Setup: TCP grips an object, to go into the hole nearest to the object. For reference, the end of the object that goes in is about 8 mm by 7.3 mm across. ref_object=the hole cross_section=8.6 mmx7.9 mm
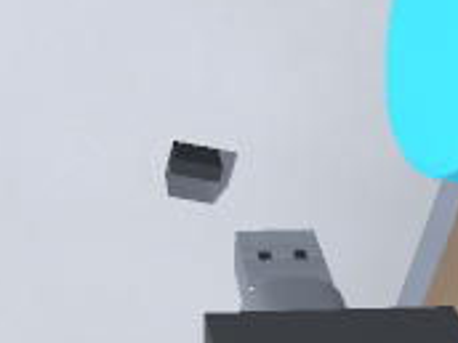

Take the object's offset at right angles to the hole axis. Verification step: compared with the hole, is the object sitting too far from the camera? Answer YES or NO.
NO
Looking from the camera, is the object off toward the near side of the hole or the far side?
Near side
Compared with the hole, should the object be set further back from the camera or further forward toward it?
Further back
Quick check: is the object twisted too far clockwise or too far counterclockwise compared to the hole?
counterclockwise
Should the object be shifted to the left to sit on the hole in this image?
Yes
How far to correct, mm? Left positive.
5.4 mm
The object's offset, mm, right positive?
5.4 mm
